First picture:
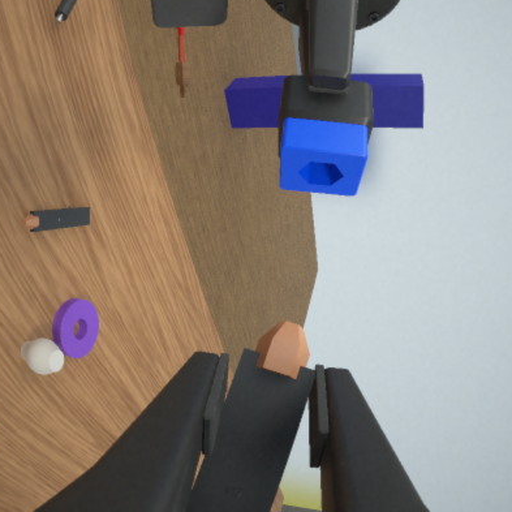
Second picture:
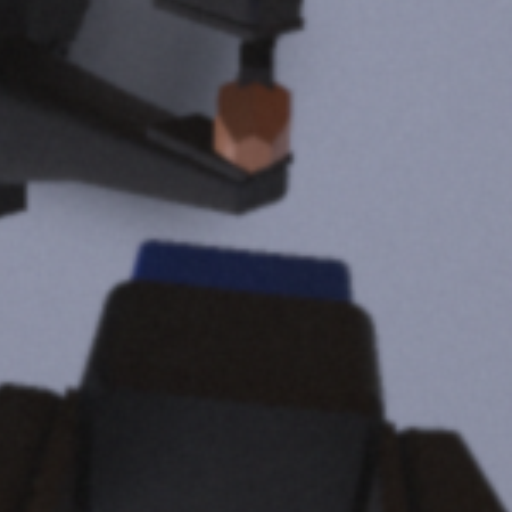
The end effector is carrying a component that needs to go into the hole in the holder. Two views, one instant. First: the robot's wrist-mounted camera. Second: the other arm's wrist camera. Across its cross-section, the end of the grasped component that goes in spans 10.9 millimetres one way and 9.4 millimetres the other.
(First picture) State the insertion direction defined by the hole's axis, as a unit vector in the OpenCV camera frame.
[0.11, -0.86, 0.50]
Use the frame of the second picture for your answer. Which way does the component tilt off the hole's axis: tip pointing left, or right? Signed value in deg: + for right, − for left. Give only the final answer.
1
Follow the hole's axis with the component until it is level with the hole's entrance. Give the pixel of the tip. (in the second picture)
(239, 312)
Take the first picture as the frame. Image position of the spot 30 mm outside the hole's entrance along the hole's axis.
(311, 291)
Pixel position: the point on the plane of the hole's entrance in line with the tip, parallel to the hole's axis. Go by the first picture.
(306, 172)
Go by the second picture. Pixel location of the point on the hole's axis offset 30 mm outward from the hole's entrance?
(246, 208)
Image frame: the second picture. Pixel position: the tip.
(252, 154)
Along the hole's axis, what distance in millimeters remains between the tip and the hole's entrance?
37.9 mm
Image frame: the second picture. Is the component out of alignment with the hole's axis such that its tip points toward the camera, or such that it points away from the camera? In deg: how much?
away, 12°
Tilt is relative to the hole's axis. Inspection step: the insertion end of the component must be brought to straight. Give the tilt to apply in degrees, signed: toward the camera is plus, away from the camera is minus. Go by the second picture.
12°
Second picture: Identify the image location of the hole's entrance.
(234, 344)
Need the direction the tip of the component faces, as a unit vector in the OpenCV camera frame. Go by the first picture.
[0.31, -0.81, 0.50]
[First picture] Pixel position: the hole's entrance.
(320, 174)
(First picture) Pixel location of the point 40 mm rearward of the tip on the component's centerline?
(228, 508)
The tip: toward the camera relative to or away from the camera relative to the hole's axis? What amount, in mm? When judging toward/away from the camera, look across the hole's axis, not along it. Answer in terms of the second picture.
toward, 3.5 mm
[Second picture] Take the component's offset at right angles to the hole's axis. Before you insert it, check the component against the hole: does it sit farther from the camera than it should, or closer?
Closer
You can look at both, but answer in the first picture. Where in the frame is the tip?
(291, 325)
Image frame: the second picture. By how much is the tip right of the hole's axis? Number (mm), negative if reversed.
0.2
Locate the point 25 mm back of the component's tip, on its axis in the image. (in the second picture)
(255, 54)
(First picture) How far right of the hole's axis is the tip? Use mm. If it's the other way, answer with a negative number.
-3.6
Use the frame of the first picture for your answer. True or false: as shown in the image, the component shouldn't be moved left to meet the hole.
True
